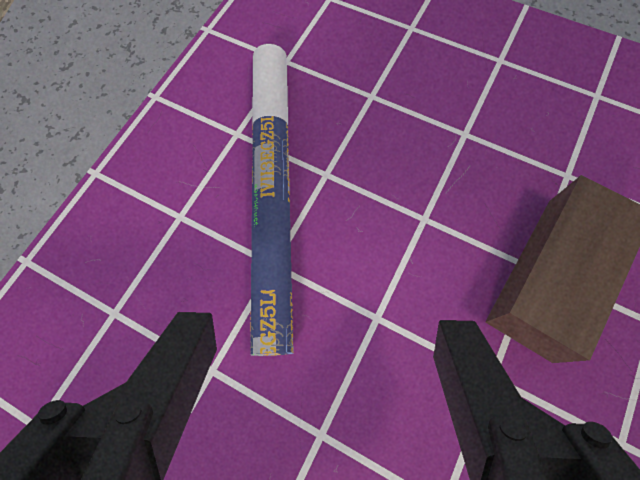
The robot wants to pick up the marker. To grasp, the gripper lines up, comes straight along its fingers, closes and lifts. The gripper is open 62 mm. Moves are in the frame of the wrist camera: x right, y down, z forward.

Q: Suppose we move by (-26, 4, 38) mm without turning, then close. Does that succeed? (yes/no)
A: yes

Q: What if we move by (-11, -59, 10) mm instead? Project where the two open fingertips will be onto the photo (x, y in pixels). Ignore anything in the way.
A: (187, 132) and (389, 135)

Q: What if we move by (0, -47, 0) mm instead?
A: (214, 165) and (435, 169)

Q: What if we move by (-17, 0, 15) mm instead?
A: (175, 321) and (369, 328)

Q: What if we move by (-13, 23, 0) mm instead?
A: (169, 415) and (389, 424)
